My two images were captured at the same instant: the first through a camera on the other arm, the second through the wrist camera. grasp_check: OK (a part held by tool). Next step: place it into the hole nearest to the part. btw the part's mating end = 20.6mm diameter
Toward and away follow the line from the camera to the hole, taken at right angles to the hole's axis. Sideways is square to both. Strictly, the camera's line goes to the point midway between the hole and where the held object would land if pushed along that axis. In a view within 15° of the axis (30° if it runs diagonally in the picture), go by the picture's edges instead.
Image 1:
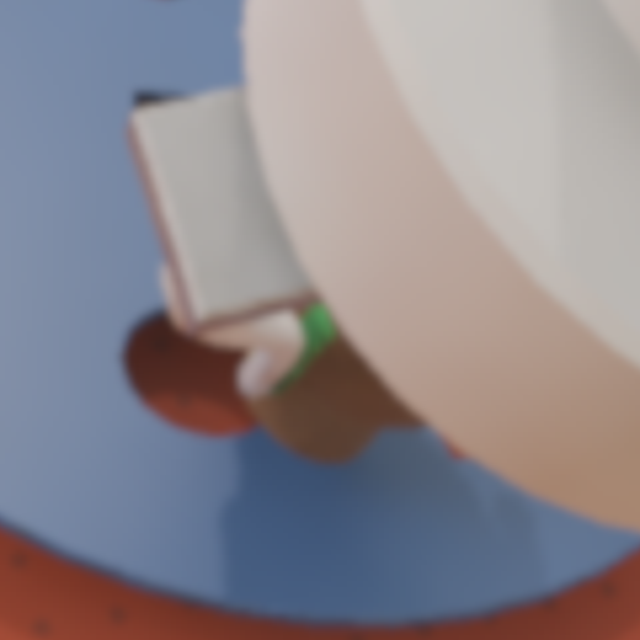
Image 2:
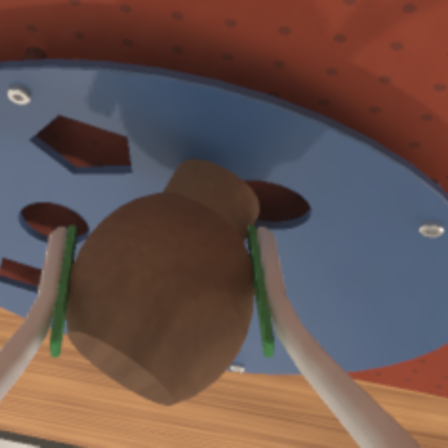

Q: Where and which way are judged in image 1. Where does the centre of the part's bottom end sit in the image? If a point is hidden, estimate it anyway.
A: (301, 407)
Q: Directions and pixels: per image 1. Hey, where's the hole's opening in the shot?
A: (202, 368)
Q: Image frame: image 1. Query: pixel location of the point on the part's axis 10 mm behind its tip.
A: (341, 360)
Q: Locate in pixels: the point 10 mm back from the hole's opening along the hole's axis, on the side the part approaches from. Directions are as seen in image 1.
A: (220, 322)
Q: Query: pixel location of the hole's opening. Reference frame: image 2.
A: (261, 206)
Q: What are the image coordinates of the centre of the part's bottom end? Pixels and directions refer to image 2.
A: (218, 187)
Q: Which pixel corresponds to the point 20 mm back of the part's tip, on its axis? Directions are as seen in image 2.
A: (176, 264)
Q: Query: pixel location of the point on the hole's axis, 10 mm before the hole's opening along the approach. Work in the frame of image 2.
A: (256, 246)
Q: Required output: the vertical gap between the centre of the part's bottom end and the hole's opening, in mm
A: 3.2
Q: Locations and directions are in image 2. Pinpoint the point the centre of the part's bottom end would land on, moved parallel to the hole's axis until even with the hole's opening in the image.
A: (220, 175)
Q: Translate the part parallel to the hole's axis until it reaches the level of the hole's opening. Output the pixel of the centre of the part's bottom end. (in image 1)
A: (295, 421)
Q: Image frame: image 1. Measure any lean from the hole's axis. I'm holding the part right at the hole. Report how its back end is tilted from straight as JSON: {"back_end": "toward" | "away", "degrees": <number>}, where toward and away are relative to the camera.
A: {"back_end": "away", "degrees": 12}
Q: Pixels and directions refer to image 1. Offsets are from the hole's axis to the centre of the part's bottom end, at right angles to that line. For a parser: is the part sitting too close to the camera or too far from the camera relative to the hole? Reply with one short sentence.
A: It is too close to the camera.
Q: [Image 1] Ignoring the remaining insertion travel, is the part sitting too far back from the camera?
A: No.
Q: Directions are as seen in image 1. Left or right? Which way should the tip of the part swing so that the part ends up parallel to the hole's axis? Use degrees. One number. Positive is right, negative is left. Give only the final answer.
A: 13
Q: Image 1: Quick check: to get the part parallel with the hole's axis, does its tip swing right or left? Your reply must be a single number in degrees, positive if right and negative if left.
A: 13
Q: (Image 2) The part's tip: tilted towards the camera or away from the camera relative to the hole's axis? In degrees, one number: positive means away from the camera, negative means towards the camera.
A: -1
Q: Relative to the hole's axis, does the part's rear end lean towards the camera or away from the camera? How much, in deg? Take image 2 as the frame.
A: 1 degree away
